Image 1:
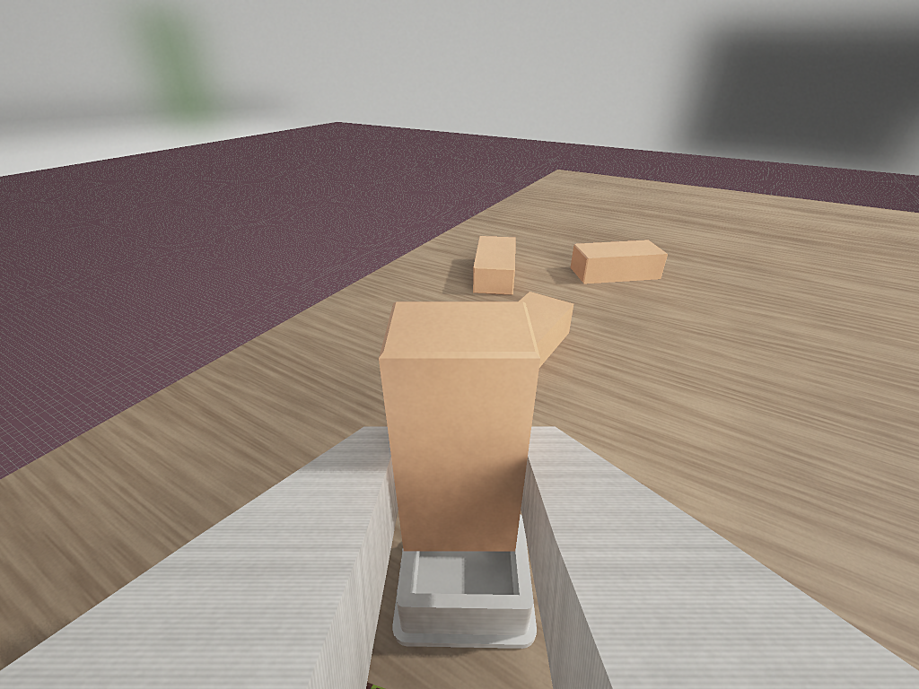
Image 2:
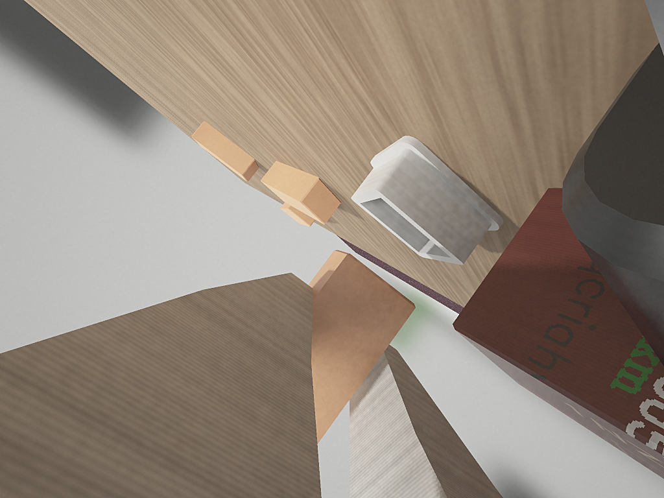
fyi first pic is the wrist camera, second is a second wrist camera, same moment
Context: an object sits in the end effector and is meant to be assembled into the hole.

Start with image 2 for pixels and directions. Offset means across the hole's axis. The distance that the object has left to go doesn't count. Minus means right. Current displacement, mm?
-1 mm
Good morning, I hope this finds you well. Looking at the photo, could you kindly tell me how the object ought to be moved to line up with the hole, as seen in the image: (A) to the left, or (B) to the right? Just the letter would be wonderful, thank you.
A
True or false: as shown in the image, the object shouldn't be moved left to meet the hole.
False
